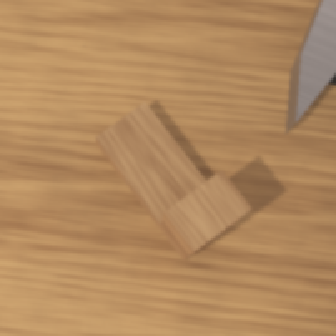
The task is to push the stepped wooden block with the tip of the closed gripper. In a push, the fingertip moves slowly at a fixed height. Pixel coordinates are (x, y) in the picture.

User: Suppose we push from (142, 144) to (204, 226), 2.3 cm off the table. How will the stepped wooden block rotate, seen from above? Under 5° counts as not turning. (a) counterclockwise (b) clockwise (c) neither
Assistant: c
